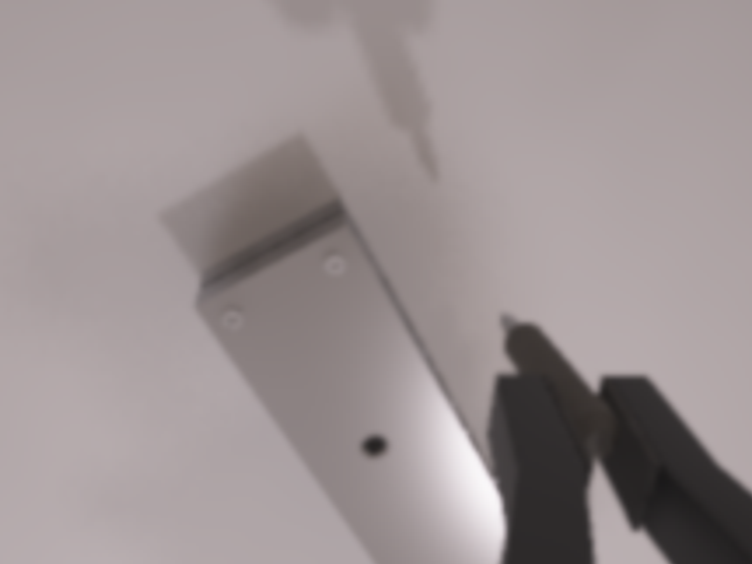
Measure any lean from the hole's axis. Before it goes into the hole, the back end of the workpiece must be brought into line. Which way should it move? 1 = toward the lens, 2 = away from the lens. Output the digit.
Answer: 2
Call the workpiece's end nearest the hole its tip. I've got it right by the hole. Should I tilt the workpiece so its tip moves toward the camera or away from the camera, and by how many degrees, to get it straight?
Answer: Tip toward the camera, 5.7°
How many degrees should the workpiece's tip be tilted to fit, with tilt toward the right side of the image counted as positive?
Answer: 3.9°
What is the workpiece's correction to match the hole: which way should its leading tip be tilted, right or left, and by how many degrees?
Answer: Right, 3.9 degrees
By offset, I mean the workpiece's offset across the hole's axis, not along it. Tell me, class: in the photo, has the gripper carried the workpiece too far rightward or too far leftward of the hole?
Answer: It has carried it too far rightward.
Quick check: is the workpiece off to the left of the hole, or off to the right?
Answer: It's off to the right.
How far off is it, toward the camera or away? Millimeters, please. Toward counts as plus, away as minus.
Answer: +26 mm
